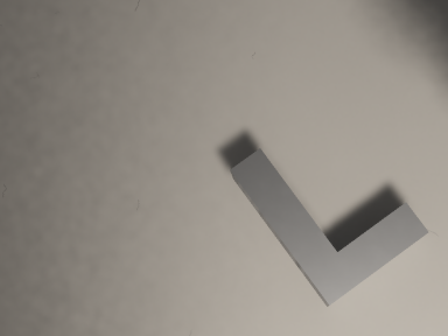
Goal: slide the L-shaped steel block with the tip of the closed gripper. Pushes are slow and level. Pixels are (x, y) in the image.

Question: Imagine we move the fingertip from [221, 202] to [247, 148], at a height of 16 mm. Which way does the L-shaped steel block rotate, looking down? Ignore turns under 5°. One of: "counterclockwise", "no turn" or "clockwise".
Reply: clockwise
